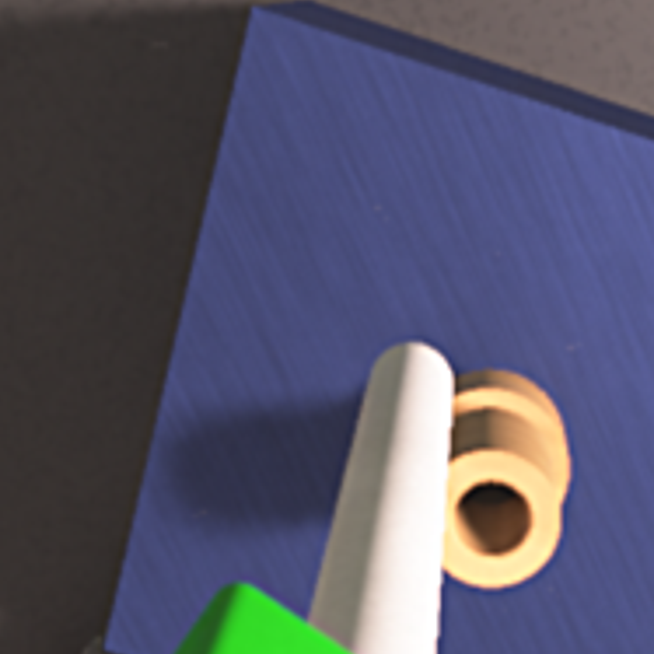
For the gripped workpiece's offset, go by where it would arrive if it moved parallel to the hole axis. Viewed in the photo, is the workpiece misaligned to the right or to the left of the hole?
Left
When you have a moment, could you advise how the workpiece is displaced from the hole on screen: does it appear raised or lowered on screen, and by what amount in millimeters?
Raised, 16.9 mm
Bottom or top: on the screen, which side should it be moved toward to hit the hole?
bottom
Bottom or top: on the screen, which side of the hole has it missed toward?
top
